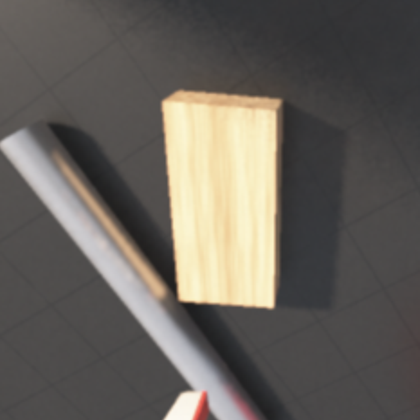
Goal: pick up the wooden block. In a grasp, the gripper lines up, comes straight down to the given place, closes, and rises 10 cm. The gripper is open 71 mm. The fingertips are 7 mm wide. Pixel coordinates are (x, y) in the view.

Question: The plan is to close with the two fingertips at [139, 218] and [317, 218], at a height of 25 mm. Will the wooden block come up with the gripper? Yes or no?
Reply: No
